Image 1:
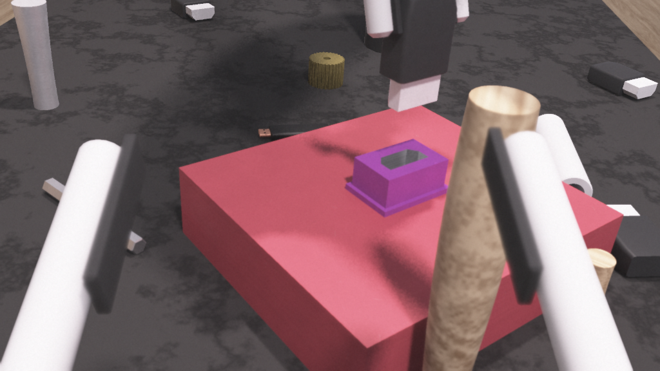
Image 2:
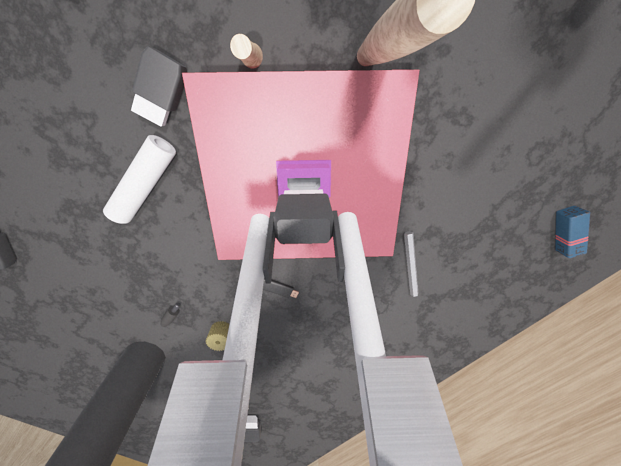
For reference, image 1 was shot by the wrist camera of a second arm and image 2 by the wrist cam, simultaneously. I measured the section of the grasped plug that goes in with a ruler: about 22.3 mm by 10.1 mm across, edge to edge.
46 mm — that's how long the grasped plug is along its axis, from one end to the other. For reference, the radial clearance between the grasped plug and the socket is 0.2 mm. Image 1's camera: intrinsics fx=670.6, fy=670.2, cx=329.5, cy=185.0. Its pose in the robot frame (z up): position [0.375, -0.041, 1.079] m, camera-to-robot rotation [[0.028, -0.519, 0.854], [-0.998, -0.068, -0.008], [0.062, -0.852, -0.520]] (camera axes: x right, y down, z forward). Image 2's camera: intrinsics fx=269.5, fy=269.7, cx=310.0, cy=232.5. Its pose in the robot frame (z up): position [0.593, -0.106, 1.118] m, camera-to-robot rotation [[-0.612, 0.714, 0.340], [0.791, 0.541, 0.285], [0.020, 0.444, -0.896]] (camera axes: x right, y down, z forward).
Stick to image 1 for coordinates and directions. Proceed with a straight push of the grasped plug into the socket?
Yes. It's lined up and straight, so slide it straight in.
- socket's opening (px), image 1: (401, 158)
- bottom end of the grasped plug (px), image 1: (409, 102)
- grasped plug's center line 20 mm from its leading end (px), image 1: (415, 57)
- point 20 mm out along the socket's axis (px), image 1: (407, 117)
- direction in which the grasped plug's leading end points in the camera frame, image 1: [-0.06, 0.85, 0.52]
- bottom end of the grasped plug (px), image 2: (303, 198)
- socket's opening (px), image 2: (304, 185)
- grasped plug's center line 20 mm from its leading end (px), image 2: (303, 210)
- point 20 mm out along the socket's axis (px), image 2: (303, 194)
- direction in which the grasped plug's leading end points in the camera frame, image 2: [-0.02, -0.44, 0.90]
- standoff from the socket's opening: 27.1 mm
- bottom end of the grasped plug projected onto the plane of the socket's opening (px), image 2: (303, 185)
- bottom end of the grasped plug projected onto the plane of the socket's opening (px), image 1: (402, 158)
